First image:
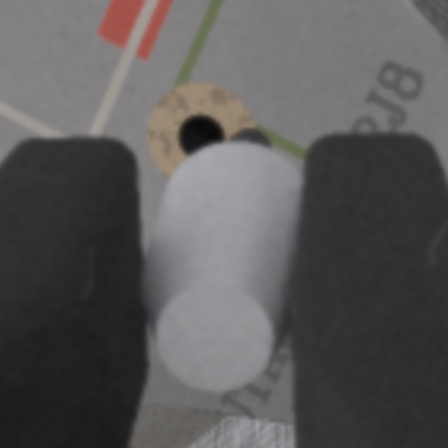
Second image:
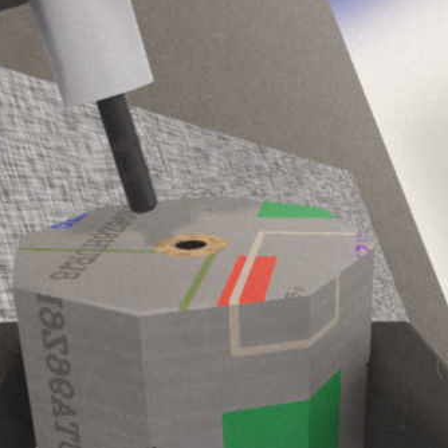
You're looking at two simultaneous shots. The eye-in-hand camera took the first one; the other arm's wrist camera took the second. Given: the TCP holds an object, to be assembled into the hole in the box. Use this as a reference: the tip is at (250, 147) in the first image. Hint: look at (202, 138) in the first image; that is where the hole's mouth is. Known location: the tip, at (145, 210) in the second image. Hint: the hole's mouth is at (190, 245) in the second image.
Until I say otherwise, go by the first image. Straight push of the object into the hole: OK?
Not yet. Tilt the object's rear end 12.4 deg to the left and 3.2 deg toward the top of the picture, pivoting on its tip. Shift the object 5.5 mm to the left and 1.1 mm toward the bottom of the picture. Then slide it straight in.
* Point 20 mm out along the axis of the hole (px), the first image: (116, 212)
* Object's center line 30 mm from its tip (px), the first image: (219, 309)
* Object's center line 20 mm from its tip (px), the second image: (91, 38)
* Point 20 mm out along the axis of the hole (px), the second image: (181, 79)
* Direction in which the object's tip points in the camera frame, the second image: [0.26, 0.89, 0.38]
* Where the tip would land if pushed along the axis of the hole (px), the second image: (148, 252)
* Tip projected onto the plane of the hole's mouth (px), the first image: (268, 130)
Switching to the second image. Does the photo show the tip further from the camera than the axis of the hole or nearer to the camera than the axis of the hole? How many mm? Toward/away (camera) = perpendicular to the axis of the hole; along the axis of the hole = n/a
Nearer, 2.0 mm
